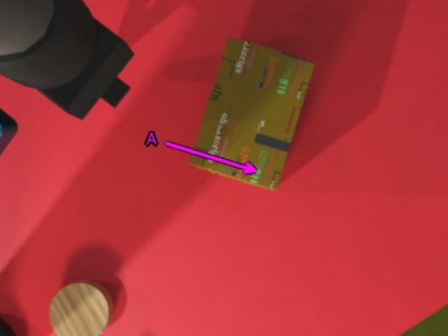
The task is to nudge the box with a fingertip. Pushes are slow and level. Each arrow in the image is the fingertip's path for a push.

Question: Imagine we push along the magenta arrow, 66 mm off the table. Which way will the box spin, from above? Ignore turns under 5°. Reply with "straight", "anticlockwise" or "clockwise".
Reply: anticlockwise
